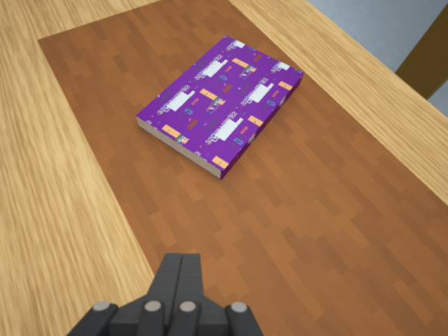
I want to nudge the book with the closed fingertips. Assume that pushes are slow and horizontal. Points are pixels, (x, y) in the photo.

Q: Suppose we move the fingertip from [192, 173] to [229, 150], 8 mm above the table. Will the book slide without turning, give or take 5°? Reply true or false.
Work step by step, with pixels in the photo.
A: In the photo, it goes mostly right.
The center of mass is at [224, 99].
The push's line passes below the center of mass.
Pushing right, below the center of mass, turns it counterclockwise.
Answer: false
